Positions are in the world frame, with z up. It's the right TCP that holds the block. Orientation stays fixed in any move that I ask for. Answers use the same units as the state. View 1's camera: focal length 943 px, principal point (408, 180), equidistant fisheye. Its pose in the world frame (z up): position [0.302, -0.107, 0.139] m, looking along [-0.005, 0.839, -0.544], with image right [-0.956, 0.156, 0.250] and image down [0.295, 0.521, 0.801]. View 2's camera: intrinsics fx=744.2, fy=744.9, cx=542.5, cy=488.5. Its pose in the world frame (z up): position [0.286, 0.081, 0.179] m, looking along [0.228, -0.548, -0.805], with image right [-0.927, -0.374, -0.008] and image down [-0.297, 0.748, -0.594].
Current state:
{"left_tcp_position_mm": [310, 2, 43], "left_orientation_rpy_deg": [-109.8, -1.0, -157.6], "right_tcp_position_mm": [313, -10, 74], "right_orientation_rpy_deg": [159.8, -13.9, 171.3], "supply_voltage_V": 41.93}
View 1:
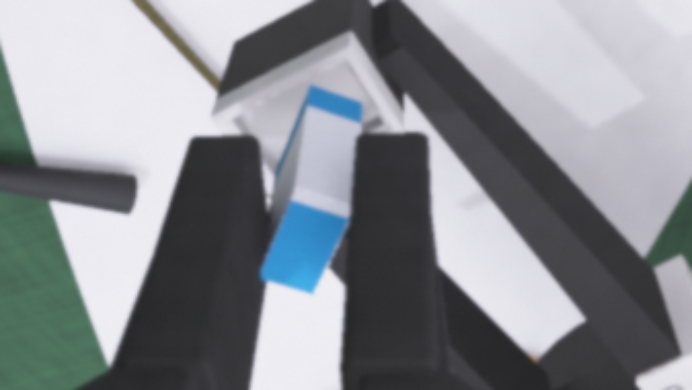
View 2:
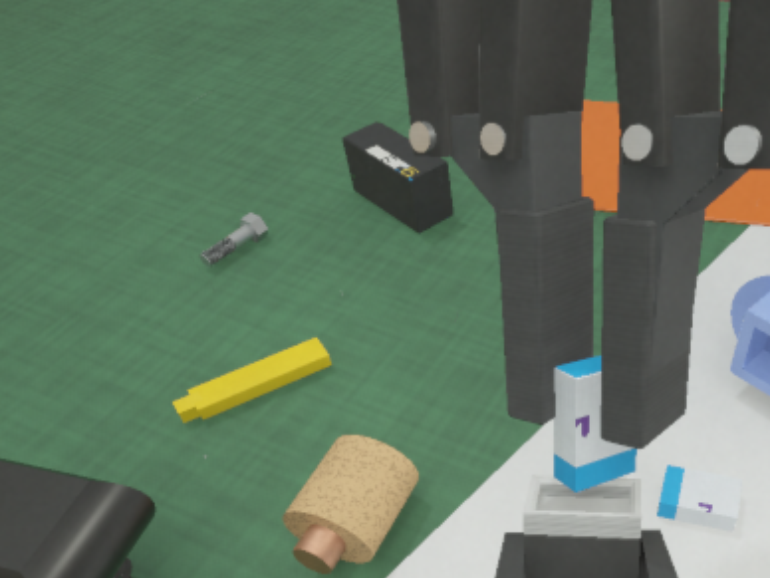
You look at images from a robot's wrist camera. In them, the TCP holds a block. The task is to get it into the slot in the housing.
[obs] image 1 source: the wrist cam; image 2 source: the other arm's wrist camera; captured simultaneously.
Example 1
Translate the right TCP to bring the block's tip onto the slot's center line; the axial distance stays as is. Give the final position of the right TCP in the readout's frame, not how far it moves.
[315, -9, 74]
